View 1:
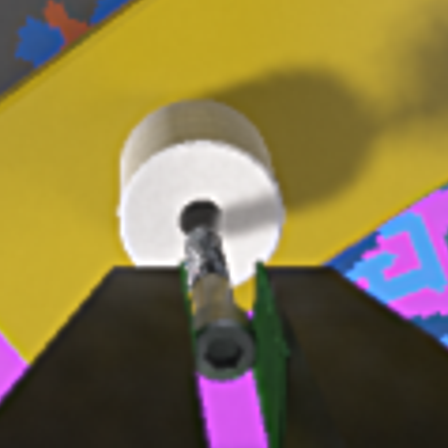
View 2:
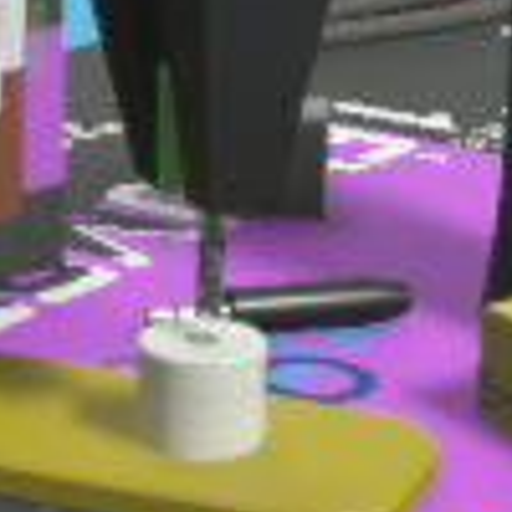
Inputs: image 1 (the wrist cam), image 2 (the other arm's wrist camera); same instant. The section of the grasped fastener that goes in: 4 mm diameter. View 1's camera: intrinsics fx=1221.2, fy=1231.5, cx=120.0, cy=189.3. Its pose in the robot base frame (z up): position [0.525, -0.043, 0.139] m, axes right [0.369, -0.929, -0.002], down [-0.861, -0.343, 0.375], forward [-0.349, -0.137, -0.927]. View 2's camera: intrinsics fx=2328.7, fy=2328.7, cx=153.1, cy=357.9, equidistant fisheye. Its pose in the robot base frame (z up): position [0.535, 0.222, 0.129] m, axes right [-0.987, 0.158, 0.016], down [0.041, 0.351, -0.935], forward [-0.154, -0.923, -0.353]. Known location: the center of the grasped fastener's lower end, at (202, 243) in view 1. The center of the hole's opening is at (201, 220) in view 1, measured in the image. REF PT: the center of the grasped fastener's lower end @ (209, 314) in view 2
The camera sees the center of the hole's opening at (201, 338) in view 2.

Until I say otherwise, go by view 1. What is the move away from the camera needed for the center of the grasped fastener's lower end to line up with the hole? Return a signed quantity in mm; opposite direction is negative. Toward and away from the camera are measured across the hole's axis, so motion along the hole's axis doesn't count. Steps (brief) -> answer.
View 1: leading end at (202, 243), hole at (201, 220)
View 2: leading end at (209, 314), hole at (201, 338)
Let g be the gap along the axis, d the offset away from view 1's camera, and s the offset to the right in view 1
s ≈ -0.2 mm
In view 1 it looks 2.3 mm out along the axis: 0.4 g + 0.92 d = 2.3
In view 2 it looks 3.3 mm out along the axis: 0.94 g + 0.23 d + 0.26 s = 3.3
Solving: g = 3.3 mm, d = 1.1 mm
=> -1.1
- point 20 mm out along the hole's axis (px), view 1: (214, 309)
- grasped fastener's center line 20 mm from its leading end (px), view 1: (220, 338)
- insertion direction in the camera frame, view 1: [0.00, -0.38, 0.93]
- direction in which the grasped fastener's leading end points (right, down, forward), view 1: [-0.02, -0.38, 0.93]
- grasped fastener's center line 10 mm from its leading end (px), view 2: (210, 244)
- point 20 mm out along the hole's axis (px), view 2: (205, 197)
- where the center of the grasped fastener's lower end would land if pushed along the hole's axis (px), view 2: (208, 337)
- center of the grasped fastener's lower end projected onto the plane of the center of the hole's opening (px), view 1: (200, 230)

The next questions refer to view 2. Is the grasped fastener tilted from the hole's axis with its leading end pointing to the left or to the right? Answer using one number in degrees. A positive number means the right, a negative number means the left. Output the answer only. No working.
1

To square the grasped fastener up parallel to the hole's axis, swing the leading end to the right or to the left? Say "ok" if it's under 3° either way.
ok

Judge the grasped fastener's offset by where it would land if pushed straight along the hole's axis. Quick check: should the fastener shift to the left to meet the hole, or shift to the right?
It should shift to the left.

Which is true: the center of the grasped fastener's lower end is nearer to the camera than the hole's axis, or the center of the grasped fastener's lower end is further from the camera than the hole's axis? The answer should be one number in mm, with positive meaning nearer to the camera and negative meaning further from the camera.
-0.5
